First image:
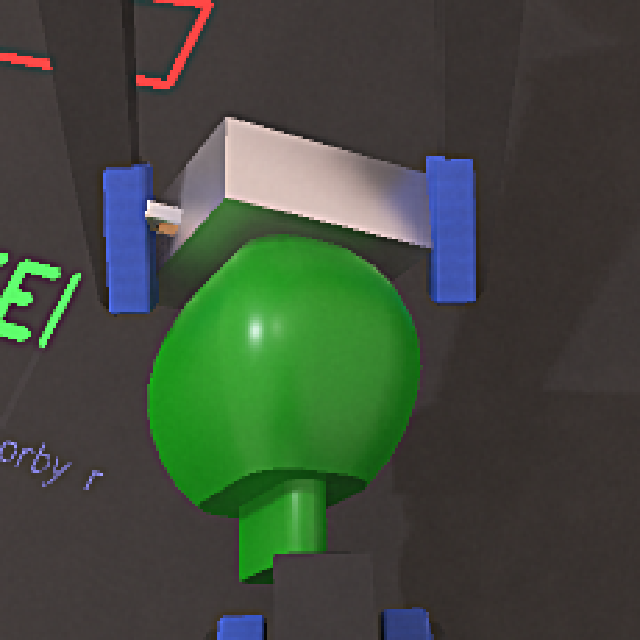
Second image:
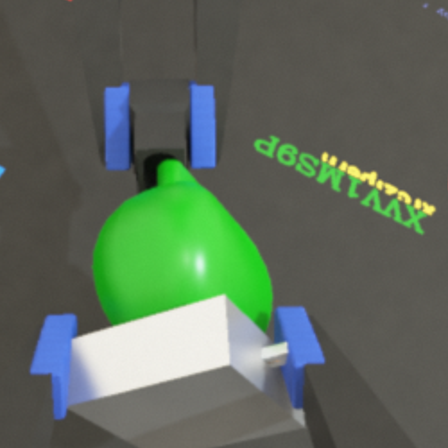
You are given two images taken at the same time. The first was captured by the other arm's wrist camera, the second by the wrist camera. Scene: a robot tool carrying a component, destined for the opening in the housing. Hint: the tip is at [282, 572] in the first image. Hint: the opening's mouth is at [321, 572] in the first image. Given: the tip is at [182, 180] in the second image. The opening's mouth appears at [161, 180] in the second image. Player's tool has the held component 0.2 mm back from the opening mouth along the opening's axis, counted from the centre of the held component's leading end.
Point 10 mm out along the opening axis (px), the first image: [318, 500]
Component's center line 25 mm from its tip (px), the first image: [279, 400]
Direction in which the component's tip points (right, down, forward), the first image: [0.03, 0.90, -0.44]
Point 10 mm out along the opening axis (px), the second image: [161, 212]
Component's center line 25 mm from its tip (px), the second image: [185, 266]
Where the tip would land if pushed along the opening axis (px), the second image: [182, 179]
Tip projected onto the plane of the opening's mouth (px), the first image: [282, 573]

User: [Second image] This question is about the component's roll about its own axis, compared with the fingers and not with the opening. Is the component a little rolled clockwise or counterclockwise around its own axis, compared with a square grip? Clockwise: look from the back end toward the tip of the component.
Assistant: Counterclockwise

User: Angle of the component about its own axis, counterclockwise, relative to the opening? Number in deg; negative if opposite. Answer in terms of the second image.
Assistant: 29

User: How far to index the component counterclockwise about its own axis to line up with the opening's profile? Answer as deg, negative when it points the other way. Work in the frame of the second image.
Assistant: -29

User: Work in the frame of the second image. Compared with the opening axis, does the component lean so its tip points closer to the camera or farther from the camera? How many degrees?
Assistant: 0°

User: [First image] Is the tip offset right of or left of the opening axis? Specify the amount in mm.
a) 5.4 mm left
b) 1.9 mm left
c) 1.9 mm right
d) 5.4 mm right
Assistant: a

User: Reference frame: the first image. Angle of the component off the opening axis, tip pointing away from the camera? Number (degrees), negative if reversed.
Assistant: 0
